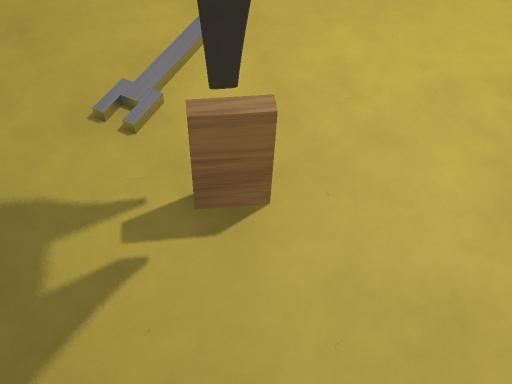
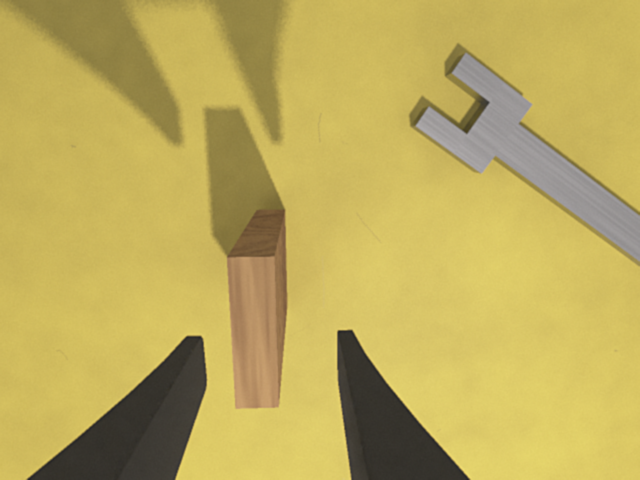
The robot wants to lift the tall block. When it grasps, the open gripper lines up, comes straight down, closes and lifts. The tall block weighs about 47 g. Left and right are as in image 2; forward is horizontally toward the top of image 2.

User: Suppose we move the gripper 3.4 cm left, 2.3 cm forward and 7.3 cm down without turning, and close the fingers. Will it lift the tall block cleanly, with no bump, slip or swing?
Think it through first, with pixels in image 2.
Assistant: Open fingertips: (160, 226) and (245, 223)
Their height above the table: 4.5 cm
Way in: a finger hits the tall block at (227, 271).
Answer: No

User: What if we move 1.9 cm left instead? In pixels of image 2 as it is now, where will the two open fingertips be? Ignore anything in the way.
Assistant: (132, 361) and (266, 356)

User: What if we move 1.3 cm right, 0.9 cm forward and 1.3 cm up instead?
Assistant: (247, 351) and (397, 345)

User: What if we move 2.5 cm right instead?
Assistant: (296, 357) and (426, 352)
